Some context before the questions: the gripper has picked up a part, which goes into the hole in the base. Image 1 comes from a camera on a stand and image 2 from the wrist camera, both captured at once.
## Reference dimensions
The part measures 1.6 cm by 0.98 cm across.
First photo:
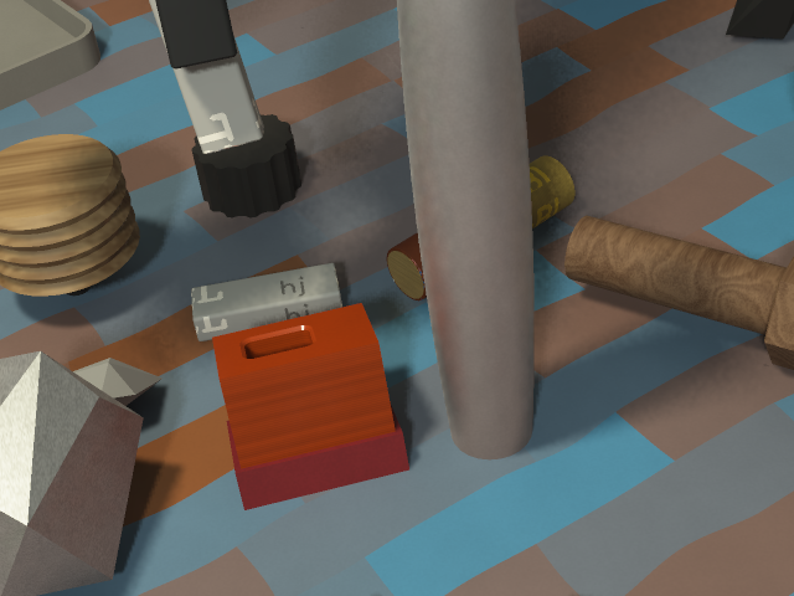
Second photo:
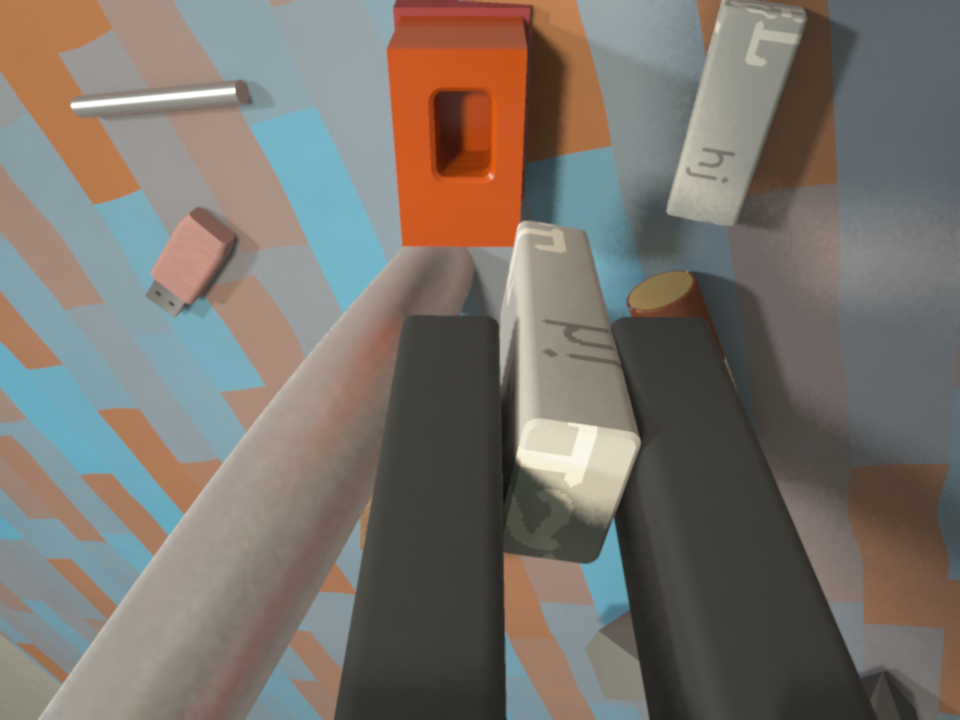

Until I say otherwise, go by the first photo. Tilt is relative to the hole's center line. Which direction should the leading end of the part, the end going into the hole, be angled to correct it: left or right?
left
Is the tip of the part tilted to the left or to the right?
The tip is tilted to the right.
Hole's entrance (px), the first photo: (277,341)
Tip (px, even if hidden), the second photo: (542,276)
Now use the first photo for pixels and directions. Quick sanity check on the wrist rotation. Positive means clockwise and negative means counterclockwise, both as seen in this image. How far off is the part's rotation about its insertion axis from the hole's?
9°
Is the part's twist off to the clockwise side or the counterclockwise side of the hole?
clockwise
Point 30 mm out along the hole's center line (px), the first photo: (254,237)
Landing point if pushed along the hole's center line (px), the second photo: (527,140)
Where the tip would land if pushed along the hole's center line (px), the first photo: (274,321)
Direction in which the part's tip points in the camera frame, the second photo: [0.04, -0.54, 0.84]
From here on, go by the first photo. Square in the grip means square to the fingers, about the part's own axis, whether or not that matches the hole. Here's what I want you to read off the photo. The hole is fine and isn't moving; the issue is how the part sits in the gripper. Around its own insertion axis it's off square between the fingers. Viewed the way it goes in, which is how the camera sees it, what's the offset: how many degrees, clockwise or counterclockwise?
9 degrees clockwise
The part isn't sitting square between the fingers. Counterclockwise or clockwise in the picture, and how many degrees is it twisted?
Clockwise, 9°
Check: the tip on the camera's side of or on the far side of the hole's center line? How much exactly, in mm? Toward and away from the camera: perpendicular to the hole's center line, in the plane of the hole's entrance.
12.9 mm to the far side
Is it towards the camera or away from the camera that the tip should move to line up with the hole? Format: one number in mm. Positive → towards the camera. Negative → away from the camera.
+12.9
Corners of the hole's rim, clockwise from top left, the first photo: (242,340), (307,325), (313,343), (246,358)
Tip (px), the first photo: (234,141)
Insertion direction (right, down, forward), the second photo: [0.01, -0.63, 0.78]
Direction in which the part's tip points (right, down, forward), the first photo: [0.26, 0.86, 0.44]
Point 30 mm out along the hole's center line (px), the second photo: (457,203)
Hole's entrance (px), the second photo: (463,137)
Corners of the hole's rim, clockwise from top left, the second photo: (432,92), (492,92), (491,179), (436,179)
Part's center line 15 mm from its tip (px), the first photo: (215,86)
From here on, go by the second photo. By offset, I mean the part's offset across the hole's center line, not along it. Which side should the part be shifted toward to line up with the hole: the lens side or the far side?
the lens side
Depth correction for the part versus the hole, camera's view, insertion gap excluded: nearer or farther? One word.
nearer
